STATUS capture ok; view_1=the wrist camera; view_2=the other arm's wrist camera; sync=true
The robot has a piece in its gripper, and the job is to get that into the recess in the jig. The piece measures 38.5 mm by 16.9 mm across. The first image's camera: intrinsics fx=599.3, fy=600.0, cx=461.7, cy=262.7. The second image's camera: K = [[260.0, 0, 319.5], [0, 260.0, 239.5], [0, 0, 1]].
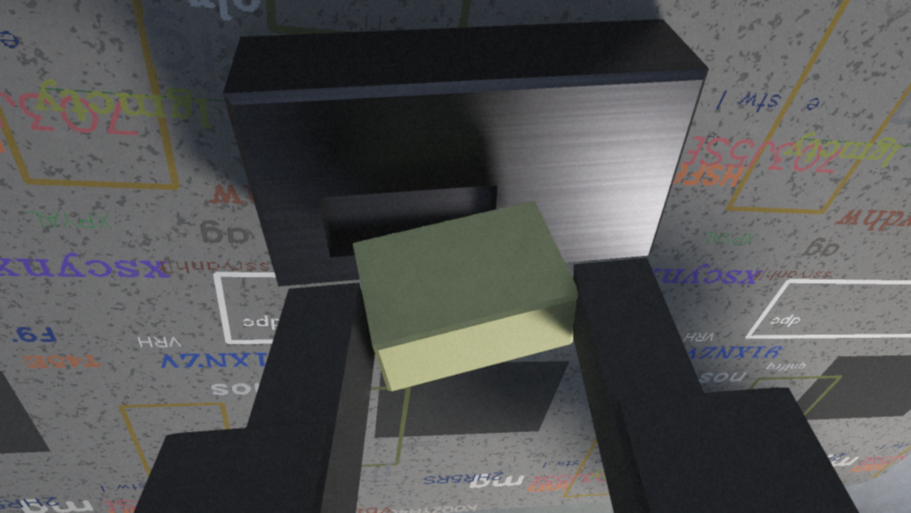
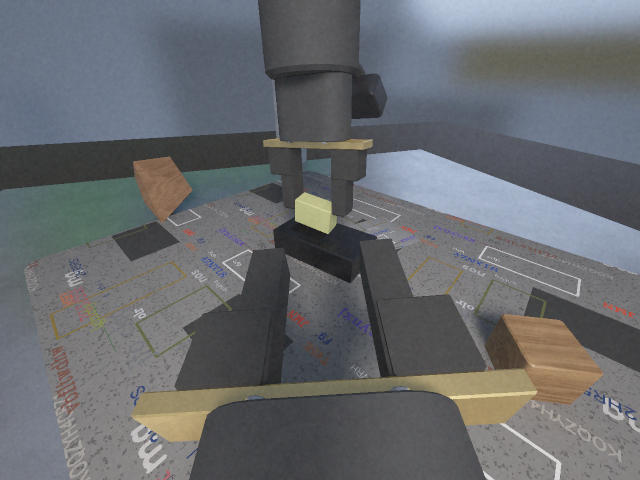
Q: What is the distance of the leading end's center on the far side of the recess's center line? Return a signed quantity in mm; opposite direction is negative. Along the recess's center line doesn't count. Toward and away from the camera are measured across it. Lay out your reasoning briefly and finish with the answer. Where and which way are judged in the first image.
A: The first image: leading end at [447, 245], recess at [411, 222]
The second image: leading end at [315, 223], recess at [309, 230]
Let g be the gap along the axis, d the offset away from the first image's camera, and s the offset to the right in the first image
s ≈ 7.3 mm
In the first image it looks 5.9 mm out along the axis: 0.64 g + 0.77 d - 0.03 s = 5.9
In the second image it looks 7.4 mm out along the axis: 0.86 g - 0.44 d - 0.28 s = 7.4
Solving: g = 10.6 mm, d = -0.8 mm
=> -0.8
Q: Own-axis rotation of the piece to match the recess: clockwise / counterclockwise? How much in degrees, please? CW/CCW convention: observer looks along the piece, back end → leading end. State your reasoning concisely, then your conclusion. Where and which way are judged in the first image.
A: Across its leading end, its midline runs from [364, 265] to [529, 226]
Matched to the recess, that would run from [362, 260] to [528, 232]
So it's rolled about 6° counterclockwise
=> Clockwise, 6 deg
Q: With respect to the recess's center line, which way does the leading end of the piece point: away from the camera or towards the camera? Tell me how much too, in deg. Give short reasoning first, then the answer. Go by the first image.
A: If it were straight, the piece would be seen about 43° from end-on
It's seen about 49° from end-on
Its back end leans 49 - 43 = 6° away from the camera, so its leading end points towards the camera
=> Towards, 6 deg
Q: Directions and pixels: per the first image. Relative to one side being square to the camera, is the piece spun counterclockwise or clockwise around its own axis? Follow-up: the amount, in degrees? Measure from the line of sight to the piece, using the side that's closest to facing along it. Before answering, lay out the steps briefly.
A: Across its leading end, its midline runs from [364, 265] to [529, 226]
Square to the camera, that would run from [366, 272] to [528, 219]
So it's rolled about 7° clockwise
=> Clockwise, 7 deg
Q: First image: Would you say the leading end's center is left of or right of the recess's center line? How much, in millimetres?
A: Right, 7.3 mm
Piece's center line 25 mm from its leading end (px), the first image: [479, 340]
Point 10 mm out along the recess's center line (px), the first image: [414, 251]
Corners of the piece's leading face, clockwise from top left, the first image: [356, 242], [530, 201], [528, 249], [370, 287]
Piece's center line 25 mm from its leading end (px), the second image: [316, 202]
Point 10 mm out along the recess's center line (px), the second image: [308, 222]
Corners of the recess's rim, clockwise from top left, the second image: [289, 228], [299, 222], [329, 233], [319, 240]
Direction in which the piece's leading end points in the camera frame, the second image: [-0.06, 0.74, 0.67]
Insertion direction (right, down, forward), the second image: [-0.01, 0.84, 0.55]
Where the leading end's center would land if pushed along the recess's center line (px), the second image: [315, 232]
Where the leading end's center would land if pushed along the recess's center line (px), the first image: [442, 215]
